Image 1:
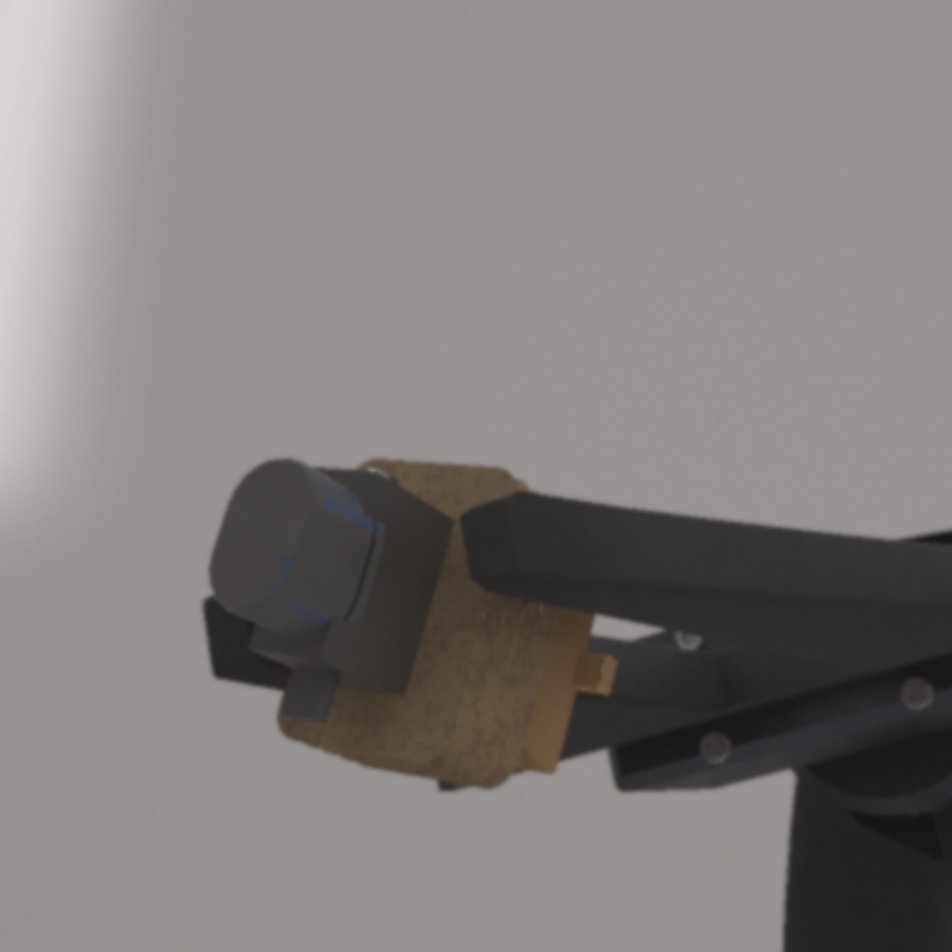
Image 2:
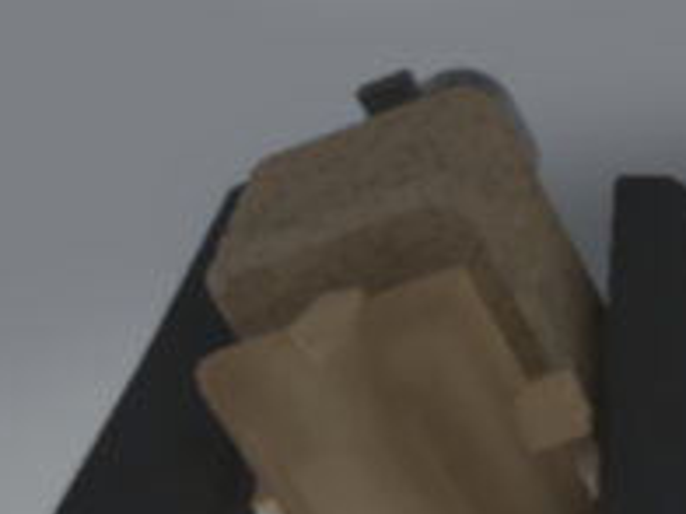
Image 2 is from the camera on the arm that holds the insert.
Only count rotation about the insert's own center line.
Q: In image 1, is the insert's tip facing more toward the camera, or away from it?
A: toward

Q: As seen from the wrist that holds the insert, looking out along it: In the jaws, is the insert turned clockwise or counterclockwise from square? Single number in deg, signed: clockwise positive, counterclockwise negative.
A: -22

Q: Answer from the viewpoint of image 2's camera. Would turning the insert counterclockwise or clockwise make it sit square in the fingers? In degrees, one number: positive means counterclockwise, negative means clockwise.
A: -22
